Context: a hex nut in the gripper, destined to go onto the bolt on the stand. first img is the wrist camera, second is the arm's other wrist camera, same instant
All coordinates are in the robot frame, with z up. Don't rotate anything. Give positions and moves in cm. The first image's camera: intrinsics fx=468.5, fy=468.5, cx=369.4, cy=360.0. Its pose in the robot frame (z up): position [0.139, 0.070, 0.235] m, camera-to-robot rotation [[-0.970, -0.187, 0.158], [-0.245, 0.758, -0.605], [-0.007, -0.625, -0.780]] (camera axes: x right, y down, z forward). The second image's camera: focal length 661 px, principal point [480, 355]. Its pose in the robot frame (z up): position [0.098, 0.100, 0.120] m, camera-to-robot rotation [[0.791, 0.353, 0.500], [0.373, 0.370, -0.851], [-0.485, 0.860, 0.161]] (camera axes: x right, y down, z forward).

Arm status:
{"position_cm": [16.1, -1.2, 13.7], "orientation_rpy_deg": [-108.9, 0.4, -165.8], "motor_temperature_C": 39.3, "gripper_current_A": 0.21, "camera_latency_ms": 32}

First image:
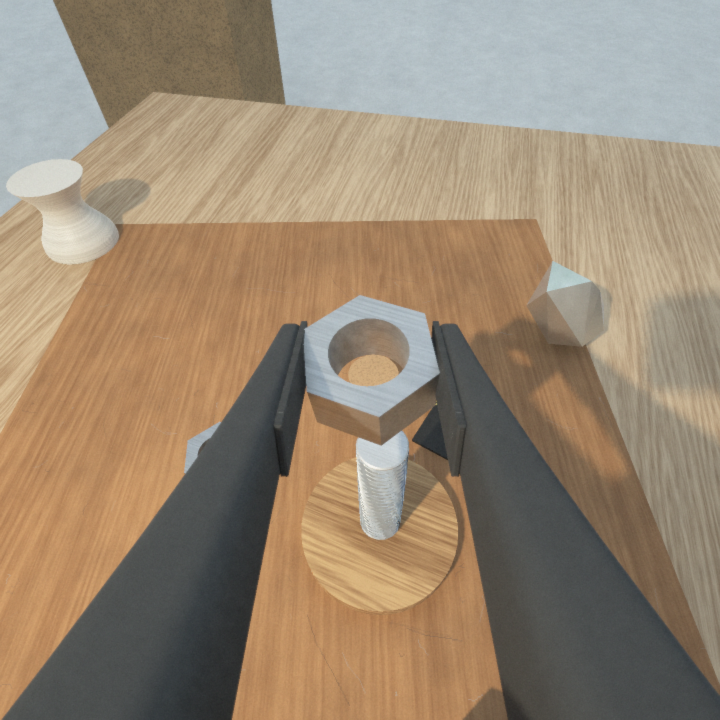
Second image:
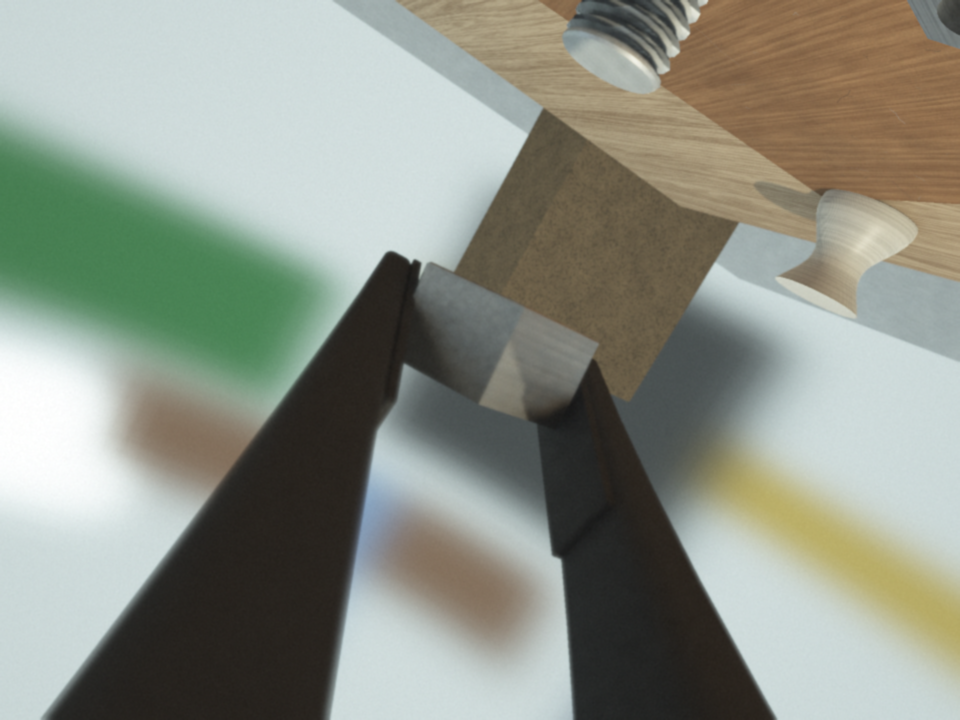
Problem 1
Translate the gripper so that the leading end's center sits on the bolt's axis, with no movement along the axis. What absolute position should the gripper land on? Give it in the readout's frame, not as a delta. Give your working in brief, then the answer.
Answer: Now at [16.1, -1.2, 13.7]
Move by [-0.2, -0.6, 0.0]
x: 16.1 - 0.2 = 15.9
y: -1.2 - 0.6 = -1.8
z: 13.7 + 0.0 = 13.7
Final answer: [15.9, -1.8, 13.7]

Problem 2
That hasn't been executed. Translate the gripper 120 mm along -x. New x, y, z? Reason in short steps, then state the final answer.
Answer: Now at [16.1, -1.2, 13.7]
Move by [-12.0, 0.0, 0.0]
x: 16.1 - 12.0 = 4.1
y: -1.2 + 0.0 = -1.2
z: 13.7 + 0.0 = 13.7
Final answer: [4.1, -1.2, 13.7]
